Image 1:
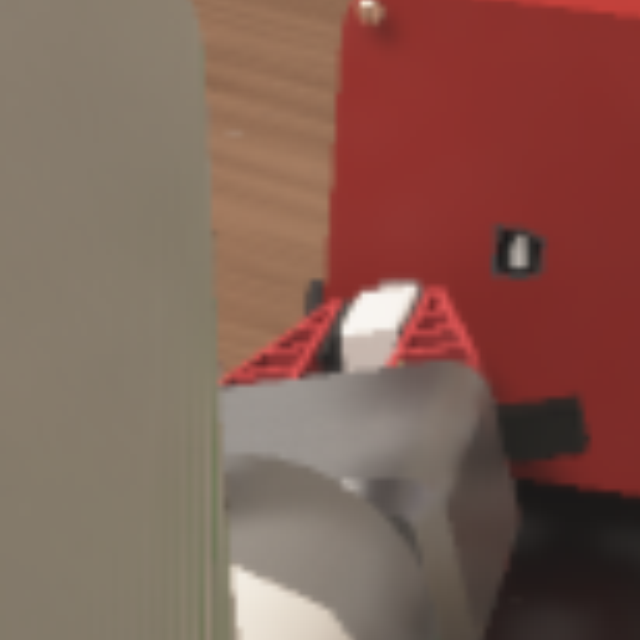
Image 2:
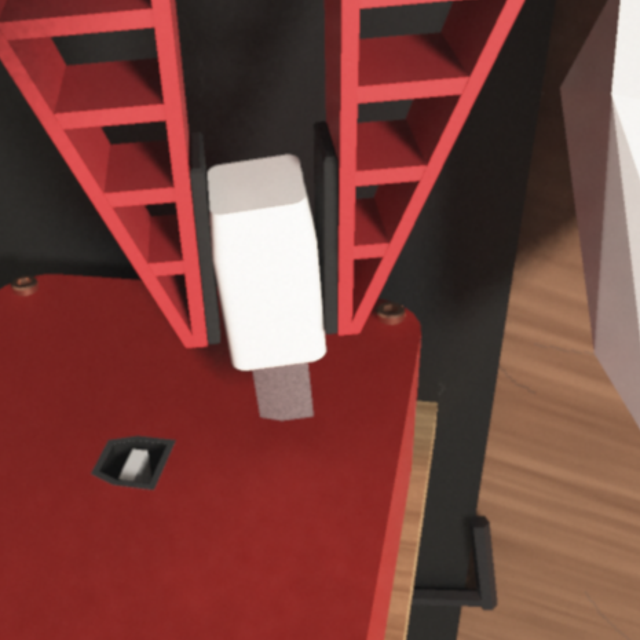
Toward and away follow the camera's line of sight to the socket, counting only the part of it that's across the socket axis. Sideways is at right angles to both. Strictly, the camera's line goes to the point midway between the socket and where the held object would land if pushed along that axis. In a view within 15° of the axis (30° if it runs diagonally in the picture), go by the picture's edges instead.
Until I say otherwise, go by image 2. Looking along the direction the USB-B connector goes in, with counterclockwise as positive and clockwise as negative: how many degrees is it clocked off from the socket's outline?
16.5°
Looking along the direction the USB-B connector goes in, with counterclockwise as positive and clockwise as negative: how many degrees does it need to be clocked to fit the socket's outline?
-16.5°
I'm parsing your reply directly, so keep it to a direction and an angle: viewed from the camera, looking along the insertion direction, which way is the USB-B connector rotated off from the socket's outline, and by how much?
counterclockwise 16.5°
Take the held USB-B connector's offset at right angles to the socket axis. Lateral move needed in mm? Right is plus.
-22.5 mm
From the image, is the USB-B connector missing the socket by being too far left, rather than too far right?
No
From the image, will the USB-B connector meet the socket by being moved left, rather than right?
Yes
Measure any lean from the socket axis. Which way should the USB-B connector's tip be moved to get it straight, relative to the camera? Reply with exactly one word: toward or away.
toward
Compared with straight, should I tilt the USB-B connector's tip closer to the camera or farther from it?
Closer to the camera.
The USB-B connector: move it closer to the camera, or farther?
Closer
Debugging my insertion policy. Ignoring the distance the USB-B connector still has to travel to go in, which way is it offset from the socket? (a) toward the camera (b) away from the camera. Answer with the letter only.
b
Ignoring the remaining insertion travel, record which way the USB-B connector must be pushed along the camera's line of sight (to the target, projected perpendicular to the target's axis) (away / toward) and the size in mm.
Toward, 2.5 mm
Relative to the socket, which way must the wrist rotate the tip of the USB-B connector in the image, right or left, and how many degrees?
Left, 4.4 degrees
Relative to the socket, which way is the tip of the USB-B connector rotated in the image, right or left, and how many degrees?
Right, 4.4 degrees
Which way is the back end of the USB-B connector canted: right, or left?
It's canted left.
